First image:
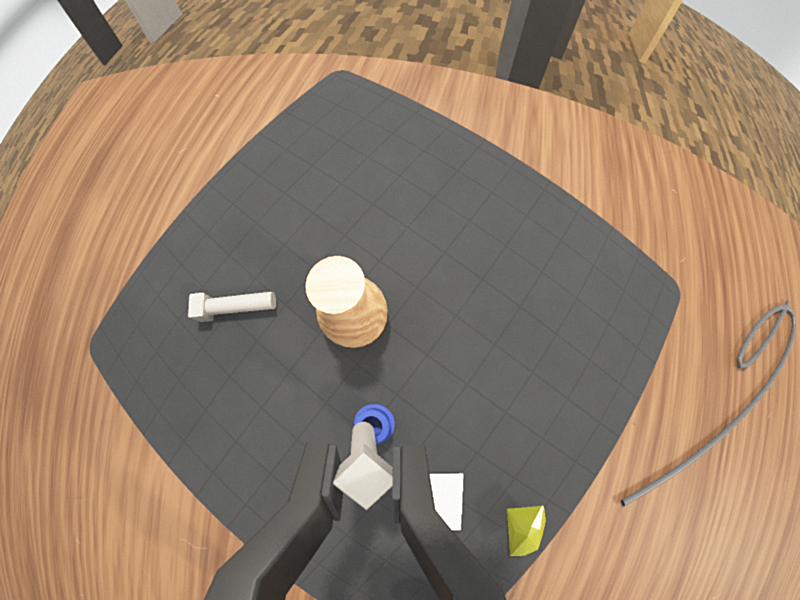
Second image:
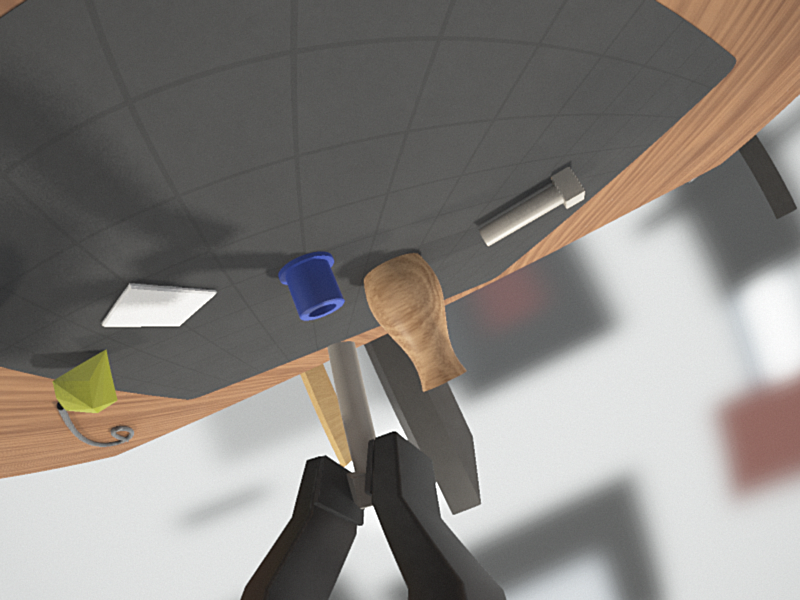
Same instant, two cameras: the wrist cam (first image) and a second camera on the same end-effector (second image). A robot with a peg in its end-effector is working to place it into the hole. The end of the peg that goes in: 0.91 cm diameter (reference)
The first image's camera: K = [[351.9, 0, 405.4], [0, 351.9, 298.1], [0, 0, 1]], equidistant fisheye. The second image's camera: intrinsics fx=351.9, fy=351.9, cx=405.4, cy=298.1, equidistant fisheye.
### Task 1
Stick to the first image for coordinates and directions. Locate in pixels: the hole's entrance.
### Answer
(371, 427)

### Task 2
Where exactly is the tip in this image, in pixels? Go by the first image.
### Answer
(363, 432)

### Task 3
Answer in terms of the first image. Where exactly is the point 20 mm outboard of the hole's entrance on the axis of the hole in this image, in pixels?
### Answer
(366, 431)

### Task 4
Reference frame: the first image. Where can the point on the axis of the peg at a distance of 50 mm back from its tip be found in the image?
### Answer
(365, 481)

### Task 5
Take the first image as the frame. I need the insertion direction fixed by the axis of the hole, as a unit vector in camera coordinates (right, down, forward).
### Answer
[0.00, 0.26, 0.96]

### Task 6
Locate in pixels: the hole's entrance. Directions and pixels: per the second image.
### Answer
(322, 310)

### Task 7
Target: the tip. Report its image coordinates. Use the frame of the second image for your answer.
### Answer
(341, 345)

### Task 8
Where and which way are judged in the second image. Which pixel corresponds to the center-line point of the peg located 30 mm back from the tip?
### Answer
(361, 436)

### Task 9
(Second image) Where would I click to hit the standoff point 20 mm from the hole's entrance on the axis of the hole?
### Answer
(345, 365)

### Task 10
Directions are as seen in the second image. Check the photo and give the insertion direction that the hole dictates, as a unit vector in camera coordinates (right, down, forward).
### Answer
[-0.42, -0.89, 0.19]

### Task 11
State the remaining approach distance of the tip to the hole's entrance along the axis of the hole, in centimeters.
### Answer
1.36 cm

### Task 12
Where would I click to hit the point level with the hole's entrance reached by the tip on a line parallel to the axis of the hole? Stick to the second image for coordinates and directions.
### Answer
(325, 307)

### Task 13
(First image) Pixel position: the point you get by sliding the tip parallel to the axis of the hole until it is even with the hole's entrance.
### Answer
(366, 429)

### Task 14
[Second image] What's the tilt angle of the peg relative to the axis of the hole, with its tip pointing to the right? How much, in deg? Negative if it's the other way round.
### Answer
12

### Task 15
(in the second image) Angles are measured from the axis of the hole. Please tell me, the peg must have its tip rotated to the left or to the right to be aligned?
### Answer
To the left.

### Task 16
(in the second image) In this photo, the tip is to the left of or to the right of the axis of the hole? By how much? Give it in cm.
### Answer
right, 0.12 cm

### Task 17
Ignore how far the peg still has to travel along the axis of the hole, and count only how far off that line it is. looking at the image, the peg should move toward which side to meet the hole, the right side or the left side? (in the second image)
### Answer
the left side

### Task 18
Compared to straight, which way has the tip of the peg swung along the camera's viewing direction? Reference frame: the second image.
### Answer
Away from the camera

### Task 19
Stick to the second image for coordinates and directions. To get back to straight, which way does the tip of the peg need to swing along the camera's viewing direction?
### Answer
Toward the camera

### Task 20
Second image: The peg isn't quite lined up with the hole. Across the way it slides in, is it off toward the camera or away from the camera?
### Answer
toward

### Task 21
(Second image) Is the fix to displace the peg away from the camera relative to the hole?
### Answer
Yes
